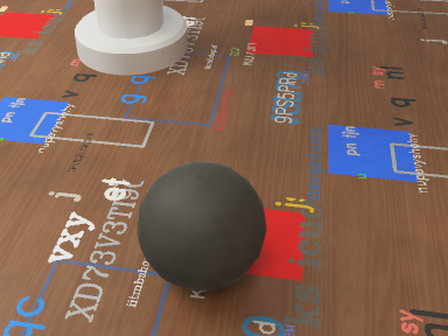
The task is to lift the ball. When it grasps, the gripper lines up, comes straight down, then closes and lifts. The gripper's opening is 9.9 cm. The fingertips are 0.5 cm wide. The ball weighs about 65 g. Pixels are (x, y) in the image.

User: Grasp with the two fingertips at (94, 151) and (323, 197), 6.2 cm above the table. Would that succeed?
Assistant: No
